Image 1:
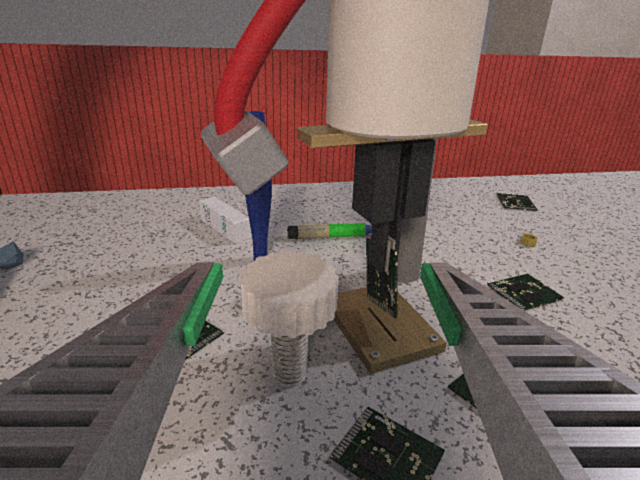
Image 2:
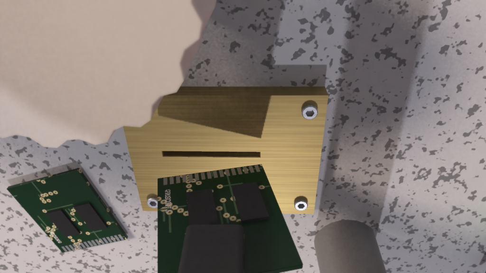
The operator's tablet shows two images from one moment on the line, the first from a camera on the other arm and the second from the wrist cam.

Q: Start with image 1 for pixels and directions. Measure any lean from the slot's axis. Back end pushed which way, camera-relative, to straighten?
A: Toward the camera.
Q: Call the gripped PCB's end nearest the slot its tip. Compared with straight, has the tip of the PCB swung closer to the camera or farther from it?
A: closer
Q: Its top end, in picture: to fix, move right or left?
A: right
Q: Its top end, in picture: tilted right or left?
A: left
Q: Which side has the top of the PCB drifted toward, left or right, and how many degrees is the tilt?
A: Left, 7°
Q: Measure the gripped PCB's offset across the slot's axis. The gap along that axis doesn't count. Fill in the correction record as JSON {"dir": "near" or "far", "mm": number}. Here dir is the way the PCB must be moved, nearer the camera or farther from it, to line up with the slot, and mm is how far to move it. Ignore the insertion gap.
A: {"dir": "near", "mm": 0.9}
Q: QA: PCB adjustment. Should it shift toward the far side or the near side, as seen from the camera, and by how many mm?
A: Near side, 0.9 mm
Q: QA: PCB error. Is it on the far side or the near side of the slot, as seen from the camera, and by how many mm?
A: Far side, 0.9 mm
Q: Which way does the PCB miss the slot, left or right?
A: left
